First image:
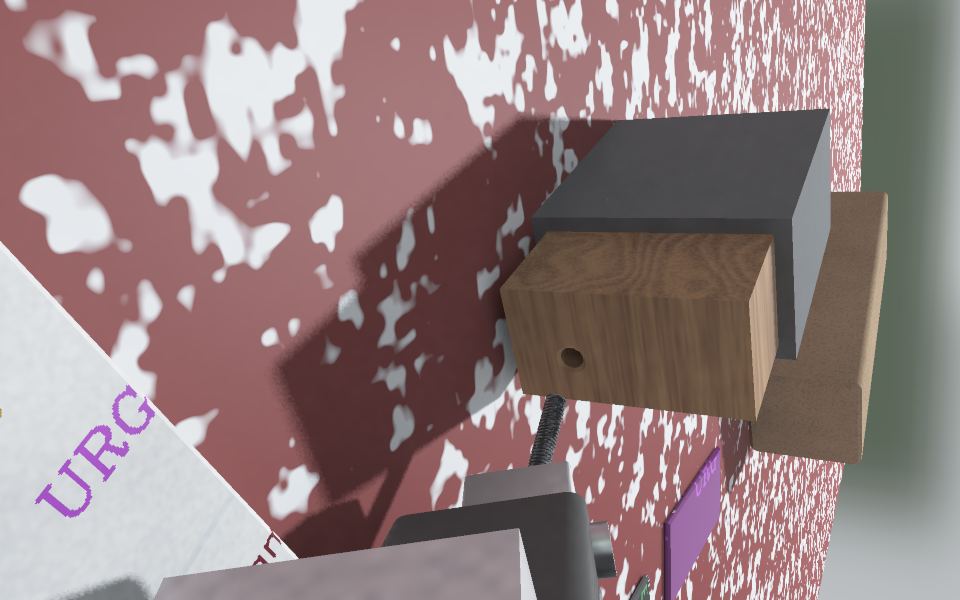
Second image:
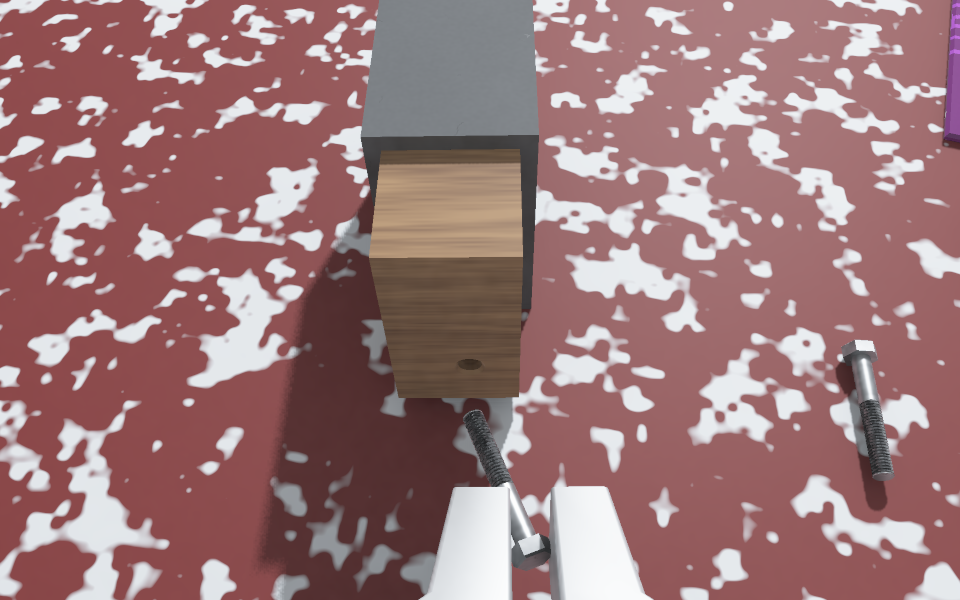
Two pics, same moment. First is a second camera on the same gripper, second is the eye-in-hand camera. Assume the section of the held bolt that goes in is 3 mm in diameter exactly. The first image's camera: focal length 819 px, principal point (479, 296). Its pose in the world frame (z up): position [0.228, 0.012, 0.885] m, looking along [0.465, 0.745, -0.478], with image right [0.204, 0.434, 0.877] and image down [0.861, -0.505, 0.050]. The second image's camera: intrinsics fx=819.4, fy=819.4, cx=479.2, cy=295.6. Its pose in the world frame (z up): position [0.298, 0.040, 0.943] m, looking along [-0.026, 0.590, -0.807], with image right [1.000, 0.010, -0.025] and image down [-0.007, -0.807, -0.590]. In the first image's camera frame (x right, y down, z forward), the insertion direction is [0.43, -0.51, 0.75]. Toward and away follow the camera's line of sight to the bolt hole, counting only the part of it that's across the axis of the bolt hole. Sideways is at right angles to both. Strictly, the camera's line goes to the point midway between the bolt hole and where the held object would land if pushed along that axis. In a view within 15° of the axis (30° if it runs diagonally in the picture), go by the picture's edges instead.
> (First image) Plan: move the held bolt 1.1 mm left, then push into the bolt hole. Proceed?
Not yet. Swing the held bolt's tail end 15° left and 16° toward the camera, pivoting on its tip. Then make that move, and slide it straight in.
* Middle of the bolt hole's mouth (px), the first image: (570, 359)
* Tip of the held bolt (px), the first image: (556, 398)
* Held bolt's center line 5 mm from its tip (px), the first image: (548, 430)
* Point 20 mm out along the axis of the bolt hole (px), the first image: (515, 449)
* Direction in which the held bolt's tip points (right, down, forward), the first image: [0.28, -0.78, 0.56]
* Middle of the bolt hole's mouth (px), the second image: (469, 367)
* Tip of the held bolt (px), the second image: (472, 415)
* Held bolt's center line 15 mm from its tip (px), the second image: (512, 509)
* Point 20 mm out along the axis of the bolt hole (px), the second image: (467, 497)
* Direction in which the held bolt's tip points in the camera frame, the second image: [-0.35, -0.71, 0.61]
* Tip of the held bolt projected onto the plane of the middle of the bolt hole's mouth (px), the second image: (473, 363)
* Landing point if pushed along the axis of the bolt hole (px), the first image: (578, 363)
